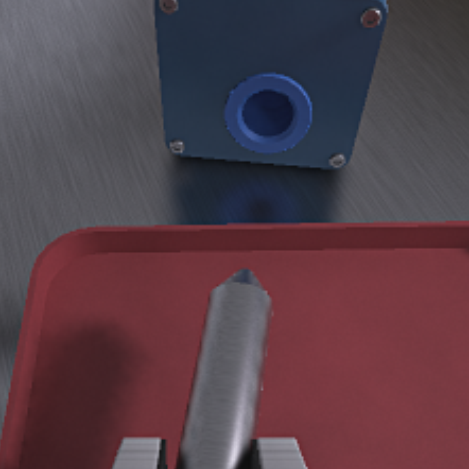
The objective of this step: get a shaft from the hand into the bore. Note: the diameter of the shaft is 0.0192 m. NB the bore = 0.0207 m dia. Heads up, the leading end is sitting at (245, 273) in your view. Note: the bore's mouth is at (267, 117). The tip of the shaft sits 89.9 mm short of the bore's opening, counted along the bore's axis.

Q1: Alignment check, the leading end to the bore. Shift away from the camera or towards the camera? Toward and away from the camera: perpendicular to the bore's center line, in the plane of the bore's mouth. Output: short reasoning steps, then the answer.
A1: Leading end at (245, 273), bore at (267, 117)
Gap along the axis ≈ 89.9 mm
Pushed straight in, it lands at (269, 92)
Its miss has a component of 25.1 px towards the camera
Scale that way ≈ 2.34 px/mm
Offset = 25.1 / 2.34 = 10.7 mm
Final answer: Away
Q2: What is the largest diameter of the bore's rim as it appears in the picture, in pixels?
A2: 52 px
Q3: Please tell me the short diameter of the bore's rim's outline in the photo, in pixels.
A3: 46 px
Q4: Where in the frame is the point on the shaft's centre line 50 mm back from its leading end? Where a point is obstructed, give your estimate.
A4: (221, 421)
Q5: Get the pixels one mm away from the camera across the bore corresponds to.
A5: 2.2
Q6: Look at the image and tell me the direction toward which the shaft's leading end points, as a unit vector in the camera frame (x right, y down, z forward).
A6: [0.16, -0.86, 0.49]
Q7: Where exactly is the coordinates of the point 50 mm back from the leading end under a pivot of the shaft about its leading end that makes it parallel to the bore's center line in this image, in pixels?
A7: (225, 421)
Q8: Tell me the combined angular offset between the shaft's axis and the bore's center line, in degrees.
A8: 1°
